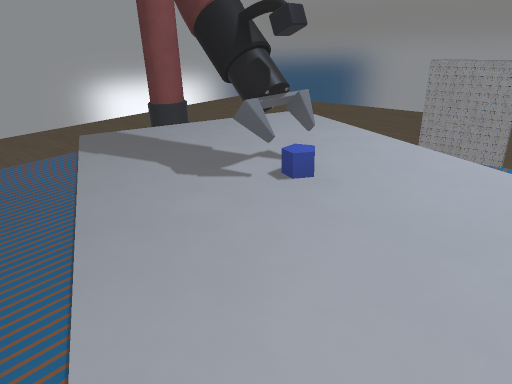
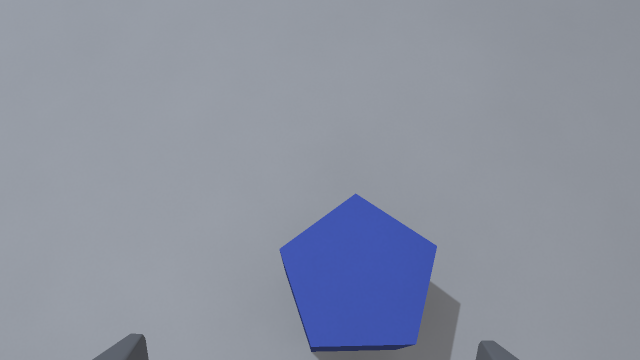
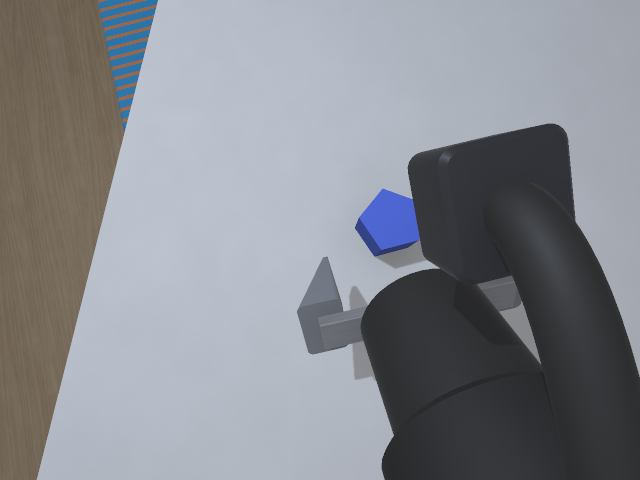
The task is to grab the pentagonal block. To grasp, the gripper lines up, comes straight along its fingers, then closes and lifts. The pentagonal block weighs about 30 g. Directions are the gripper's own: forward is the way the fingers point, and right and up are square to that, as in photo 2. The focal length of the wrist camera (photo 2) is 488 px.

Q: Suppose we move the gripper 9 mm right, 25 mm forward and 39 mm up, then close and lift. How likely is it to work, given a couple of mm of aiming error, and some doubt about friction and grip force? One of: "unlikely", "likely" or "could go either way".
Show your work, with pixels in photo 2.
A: Open fingertips: [202, 147] and [508, 154]
Their height above the table: 52 mm
Way in: clear.
Between the pads: nothing. They close 24 mm to the side of it.
Answer: unlikely
